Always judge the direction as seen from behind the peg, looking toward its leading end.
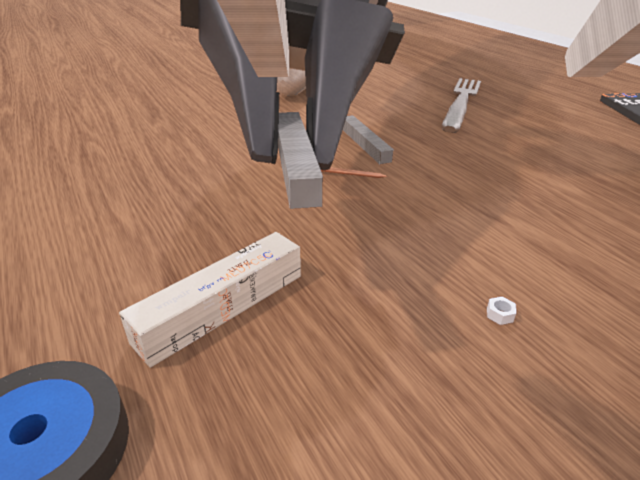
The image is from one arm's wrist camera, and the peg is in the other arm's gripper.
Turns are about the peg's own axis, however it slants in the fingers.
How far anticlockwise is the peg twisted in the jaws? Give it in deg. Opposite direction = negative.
-11
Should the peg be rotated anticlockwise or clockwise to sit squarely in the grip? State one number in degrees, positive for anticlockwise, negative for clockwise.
11
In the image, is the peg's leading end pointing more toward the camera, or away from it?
Toward
